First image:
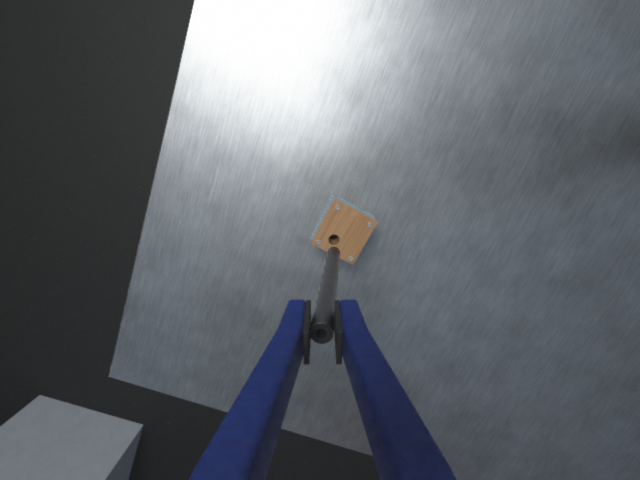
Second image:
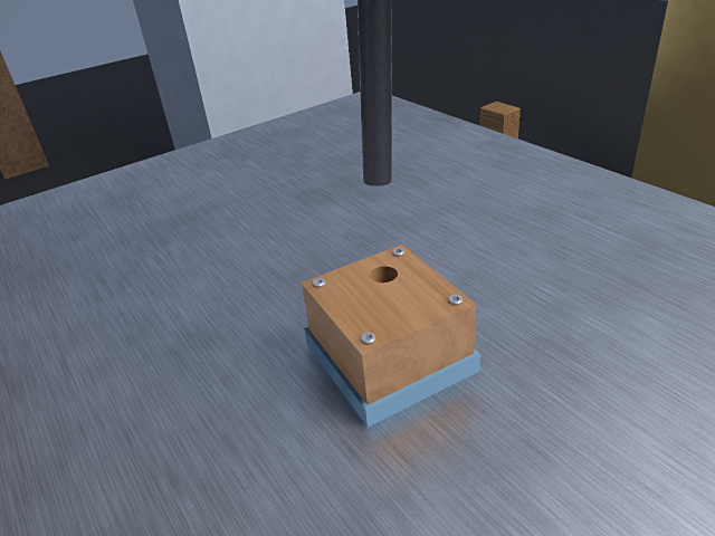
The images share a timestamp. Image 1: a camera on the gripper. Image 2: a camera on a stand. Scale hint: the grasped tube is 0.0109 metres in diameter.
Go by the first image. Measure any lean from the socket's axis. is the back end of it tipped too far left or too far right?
left
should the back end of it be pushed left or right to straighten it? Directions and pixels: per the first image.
right
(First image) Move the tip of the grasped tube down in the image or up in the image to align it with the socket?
Up
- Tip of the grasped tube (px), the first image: [333, 252]
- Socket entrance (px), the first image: [334, 239]
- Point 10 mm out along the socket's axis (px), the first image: [334, 242]
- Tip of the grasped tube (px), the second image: [377, 180]
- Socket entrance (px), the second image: [383, 274]
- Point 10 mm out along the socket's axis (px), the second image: [382, 254]
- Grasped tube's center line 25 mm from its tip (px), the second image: [376, 113]
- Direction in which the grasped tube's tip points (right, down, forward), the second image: [0.03, 0.85, 0.52]
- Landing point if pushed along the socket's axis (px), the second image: [384, 271]
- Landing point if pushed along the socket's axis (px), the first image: [332, 240]
